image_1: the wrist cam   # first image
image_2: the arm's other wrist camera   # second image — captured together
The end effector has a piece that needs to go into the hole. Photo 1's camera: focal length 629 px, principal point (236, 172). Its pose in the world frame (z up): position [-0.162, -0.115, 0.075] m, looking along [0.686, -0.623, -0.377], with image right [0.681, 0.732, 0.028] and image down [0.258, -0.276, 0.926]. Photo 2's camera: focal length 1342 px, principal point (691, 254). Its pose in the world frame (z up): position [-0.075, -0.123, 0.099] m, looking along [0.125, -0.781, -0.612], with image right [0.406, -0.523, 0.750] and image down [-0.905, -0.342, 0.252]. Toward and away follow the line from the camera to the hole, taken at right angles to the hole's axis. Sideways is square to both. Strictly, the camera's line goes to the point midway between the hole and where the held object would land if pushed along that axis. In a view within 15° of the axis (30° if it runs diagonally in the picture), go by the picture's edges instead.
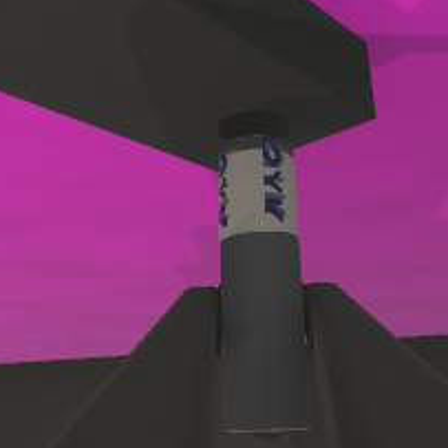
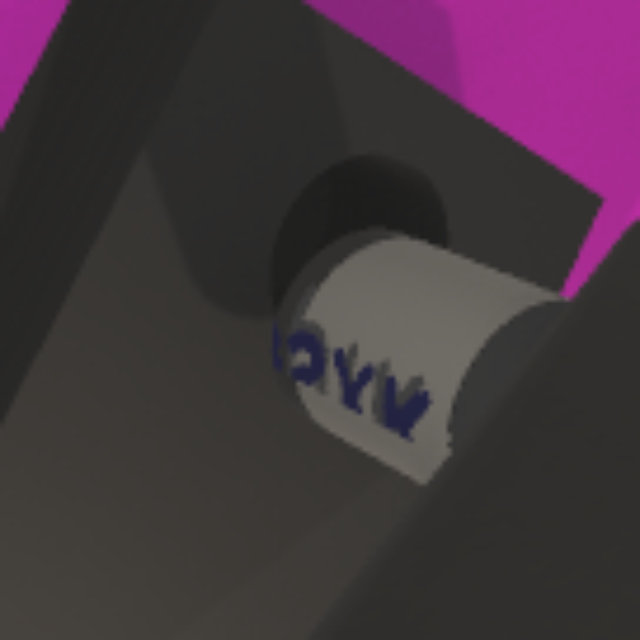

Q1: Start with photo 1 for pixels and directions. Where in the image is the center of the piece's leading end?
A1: (255, 149)

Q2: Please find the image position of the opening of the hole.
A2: (254, 128)

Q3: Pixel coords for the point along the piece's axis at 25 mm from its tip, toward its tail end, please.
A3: (261, 278)

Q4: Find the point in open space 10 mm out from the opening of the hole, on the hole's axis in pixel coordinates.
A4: (256, 174)

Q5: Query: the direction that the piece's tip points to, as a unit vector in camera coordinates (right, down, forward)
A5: [-0.03, -0.93, 0.38]

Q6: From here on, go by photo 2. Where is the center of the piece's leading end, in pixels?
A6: (359, 326)

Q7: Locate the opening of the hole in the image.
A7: (364, 258)

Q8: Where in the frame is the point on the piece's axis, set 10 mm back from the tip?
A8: (451, 370)

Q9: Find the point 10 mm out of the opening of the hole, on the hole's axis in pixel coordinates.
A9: (448, 293)

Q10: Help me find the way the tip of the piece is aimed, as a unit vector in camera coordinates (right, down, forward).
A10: [-0.75, -0.25, 0.61]

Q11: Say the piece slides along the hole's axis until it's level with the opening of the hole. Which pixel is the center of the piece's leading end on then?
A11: (299, 297)

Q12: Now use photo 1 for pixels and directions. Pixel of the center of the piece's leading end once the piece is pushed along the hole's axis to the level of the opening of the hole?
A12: (254, 115)

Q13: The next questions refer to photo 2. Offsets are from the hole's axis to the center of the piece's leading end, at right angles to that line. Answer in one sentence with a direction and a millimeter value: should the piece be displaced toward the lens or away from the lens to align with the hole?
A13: It should be displaced 4 mm away from the lens.

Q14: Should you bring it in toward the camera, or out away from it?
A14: Out away from it

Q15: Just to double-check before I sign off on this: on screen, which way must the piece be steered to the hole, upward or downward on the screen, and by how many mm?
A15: Upward, 5 mm

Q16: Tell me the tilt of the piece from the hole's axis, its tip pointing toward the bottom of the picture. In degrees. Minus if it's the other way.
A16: 0
